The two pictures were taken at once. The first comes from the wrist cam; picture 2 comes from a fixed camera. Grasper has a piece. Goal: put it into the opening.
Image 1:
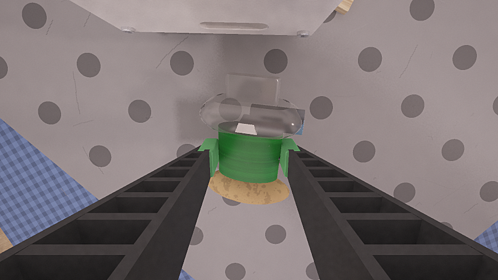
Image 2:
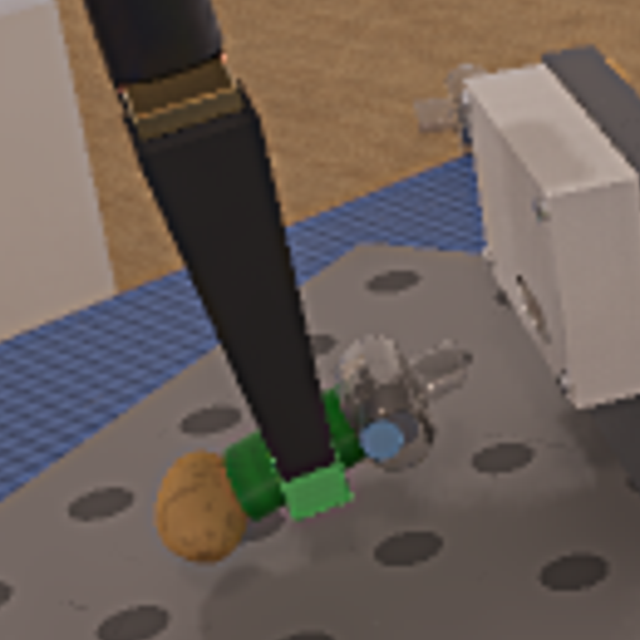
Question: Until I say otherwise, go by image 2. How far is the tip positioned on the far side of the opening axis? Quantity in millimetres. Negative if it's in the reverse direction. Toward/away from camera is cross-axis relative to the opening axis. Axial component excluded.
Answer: -7
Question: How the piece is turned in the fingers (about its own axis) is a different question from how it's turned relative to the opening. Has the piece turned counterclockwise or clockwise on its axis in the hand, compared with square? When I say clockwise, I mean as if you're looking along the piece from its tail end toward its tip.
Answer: counterclockwise
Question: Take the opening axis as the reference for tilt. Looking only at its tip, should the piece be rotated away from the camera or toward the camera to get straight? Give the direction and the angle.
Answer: Away from the camera, 10°
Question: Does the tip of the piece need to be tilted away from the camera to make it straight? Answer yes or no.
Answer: yes
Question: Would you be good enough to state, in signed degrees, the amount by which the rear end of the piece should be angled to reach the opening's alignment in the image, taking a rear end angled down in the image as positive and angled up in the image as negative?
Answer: -17°
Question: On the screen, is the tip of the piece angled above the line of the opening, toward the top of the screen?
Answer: Yes
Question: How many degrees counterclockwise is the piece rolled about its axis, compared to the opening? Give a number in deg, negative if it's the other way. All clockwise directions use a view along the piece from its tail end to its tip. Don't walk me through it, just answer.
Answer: 11
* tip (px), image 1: [253, 75]
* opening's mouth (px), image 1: [233, 26]
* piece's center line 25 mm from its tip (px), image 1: [250, 119]
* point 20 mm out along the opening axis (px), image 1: [233, 69]
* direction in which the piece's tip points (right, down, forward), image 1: [0.05, -0.87, -0.49]
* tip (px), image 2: [461, 358]
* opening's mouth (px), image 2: [532, 308]
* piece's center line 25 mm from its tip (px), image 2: [376, 407]
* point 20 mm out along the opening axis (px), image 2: [459, 325]
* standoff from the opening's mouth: 22 mm
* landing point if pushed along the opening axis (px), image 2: [543, 339]
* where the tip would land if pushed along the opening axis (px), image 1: [254, 30]
